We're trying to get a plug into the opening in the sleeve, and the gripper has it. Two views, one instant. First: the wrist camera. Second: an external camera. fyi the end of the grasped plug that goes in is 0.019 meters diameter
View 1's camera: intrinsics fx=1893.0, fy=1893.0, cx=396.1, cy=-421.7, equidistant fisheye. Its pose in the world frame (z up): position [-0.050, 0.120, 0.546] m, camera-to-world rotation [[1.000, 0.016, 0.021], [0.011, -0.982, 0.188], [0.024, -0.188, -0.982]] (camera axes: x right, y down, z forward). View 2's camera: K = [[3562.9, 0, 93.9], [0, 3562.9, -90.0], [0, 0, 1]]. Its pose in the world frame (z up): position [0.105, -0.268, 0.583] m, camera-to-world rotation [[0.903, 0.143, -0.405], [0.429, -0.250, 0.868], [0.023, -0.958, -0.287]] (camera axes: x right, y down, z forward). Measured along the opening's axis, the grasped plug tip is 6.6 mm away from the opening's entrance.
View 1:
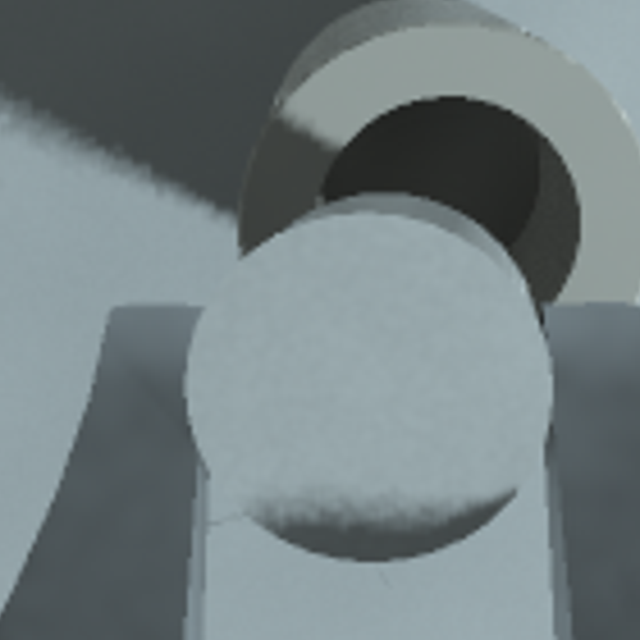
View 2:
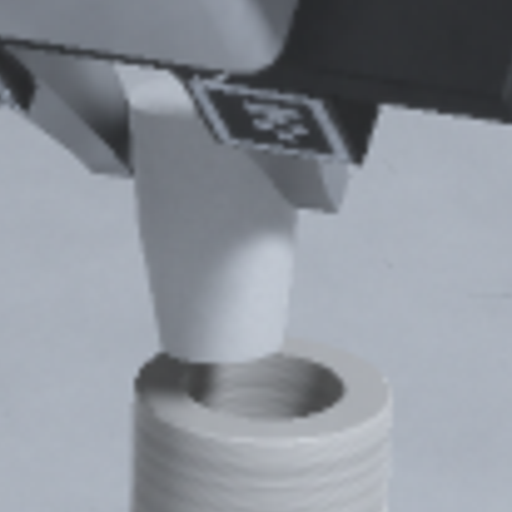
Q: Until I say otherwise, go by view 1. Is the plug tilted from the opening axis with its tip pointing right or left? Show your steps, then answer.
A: Tip at (398, 301)
30 mm back along its center line: (368, 388)
If it were straight, that would be at (412, 402)
The difference has a component of 43.2 px left
At about 18.23 px/mm, that's 43.2 / 18.23 = 2.4 mm
Its back end leans asin(2.4 / 30) = 5° that way, so its tip points right
=> Right
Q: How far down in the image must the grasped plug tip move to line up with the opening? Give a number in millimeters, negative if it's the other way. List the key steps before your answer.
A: Tip at (398, 301), opening at (448, 226)
Gap along the axis ≈ 6.6 mm
Pushed straight in, it lands at (396, 284)
Its miss has a component of 57.8 px down in the image
Scale that way ≈ 13.09 px/mm
Offset = 57.8 / 13.09 = 4.4 mm
=> -4.4
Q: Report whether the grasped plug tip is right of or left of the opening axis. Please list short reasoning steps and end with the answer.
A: Tip at (398, 301), opening at (448, 226)
Gap along the axis ≈ 6.6 mm
Pushed straight in, it lands at (396, 284)
Its miss has a component of 52.2 px left
Scale that way ≈ 13.55 px/mm
Offset = 52.2 / 13.55 = 3.9 mm
=> Left
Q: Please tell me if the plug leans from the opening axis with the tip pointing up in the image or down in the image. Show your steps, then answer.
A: Tip at (398, 301)
30 mm back along its center line: (368, 388)
If it were straight, that would be at (412, 402)
The difference has a component of 14.1 px up in the image
At about 17.15 px/mm, that's 14.1 / 17.15 = 0.8 mm
Its back end leans asin(0.8 / 30) = 2° that way, so its tip points down in the image
=> Down
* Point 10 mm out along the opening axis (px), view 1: (456, 248)
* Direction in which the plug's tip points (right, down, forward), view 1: [0.06, 0.21, 0.98]
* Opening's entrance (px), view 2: (263, 385)
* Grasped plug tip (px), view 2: (221, 342)
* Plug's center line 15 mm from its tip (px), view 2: (217, 222)
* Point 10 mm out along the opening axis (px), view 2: (266, 308)
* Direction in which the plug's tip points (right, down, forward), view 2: [0.04, 0.97, 0.23]
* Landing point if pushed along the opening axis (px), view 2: (219, 392)
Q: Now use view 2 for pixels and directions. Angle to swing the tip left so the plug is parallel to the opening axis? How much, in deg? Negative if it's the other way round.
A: 4
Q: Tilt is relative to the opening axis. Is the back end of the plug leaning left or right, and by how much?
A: Left, 4°
